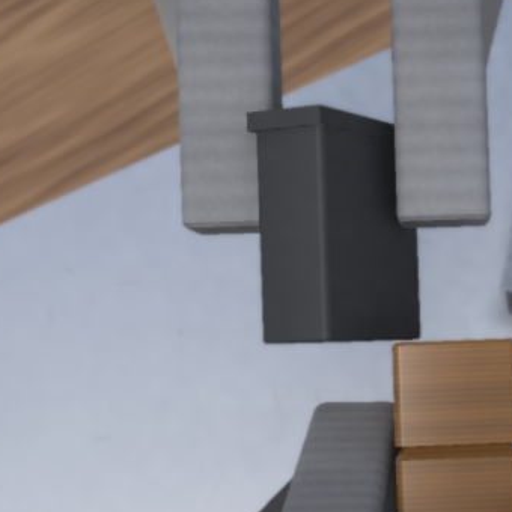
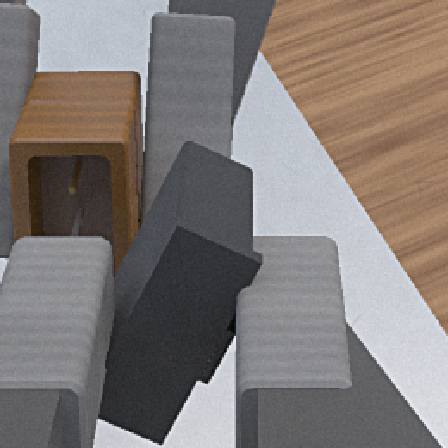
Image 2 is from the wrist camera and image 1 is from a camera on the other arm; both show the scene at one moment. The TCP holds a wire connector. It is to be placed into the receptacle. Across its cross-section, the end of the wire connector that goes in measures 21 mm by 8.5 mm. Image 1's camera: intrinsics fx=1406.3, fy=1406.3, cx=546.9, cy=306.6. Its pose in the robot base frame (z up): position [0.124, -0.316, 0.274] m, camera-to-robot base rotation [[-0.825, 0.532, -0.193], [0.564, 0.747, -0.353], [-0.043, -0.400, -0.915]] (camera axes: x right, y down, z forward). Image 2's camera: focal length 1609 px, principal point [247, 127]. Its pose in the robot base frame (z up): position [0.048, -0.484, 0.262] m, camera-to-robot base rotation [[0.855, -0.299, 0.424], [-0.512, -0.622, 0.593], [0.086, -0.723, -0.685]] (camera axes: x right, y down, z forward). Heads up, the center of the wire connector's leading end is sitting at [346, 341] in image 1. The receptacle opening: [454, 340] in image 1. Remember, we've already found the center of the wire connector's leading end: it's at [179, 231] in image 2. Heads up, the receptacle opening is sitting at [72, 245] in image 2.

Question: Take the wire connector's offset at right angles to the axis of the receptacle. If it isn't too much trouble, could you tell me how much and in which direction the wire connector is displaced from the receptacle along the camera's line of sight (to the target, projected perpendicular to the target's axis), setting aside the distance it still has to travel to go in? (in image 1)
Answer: 1.3 mm toward the camera
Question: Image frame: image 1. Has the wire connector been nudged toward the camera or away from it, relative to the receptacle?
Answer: Toward it
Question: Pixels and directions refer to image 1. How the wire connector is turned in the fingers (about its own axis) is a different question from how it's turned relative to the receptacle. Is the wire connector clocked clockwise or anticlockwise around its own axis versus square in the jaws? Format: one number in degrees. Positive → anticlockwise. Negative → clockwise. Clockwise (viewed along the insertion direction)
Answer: -27
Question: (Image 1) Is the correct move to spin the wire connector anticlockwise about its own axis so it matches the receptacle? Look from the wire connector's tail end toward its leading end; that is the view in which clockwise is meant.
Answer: yes
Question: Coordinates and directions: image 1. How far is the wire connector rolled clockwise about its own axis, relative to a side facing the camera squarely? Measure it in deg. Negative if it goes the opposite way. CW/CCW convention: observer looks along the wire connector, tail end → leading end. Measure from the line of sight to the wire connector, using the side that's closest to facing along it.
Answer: 31
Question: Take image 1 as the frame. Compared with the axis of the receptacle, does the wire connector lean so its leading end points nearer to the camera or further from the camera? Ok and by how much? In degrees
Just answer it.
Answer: 0°
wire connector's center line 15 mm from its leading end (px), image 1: [341, 208]
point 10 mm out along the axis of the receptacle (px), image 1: [451, 252]
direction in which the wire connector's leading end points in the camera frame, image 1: [0.04, 1.00, -0.03]
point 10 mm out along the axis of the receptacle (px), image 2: [62, 285]
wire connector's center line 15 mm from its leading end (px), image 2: [173, 293]
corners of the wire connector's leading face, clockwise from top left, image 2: [186, 137], [256, 169], [173, 322], [105, 292]
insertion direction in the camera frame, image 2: [0.00, -0.36, 0.93]
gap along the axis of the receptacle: 0.3 mm
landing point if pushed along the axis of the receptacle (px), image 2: [180, 230]
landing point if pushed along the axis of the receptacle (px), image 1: [346, 344]
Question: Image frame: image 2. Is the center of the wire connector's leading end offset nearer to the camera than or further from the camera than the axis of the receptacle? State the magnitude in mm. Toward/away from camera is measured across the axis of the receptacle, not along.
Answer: 3.9 mm nearer
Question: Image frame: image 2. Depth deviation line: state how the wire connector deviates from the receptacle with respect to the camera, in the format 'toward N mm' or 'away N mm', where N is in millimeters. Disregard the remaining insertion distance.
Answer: toward 3.9 mm
